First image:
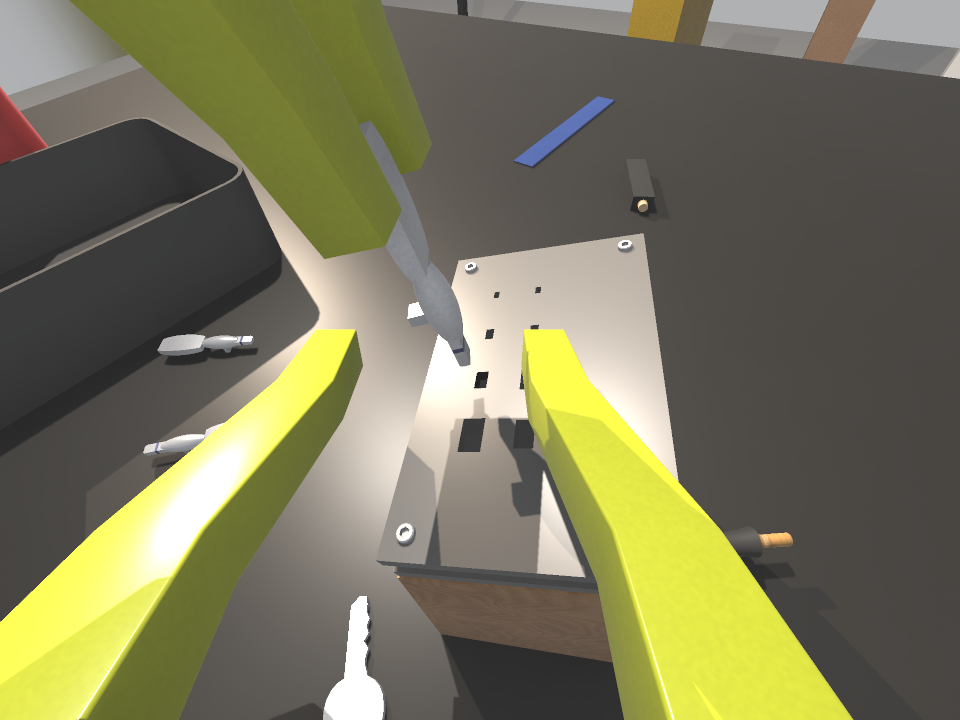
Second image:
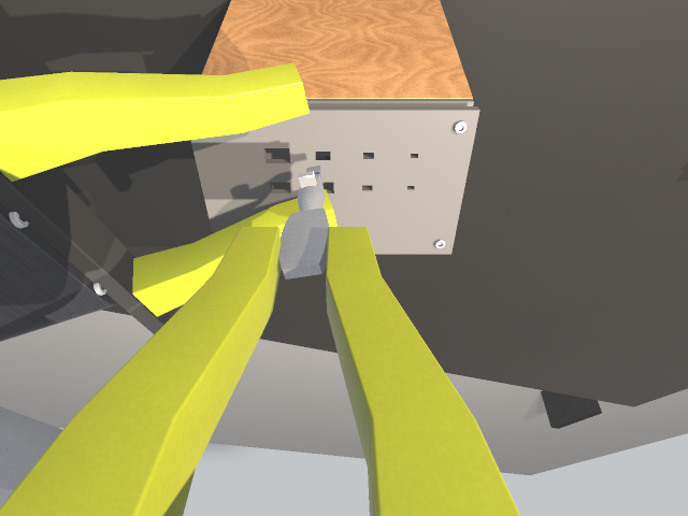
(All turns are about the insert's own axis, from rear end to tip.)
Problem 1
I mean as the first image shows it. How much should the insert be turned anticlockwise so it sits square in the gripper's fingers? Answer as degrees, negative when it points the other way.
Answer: -10.9

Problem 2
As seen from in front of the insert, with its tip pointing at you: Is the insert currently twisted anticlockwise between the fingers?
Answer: No

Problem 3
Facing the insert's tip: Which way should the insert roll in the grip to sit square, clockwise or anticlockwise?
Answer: Anticlockwise
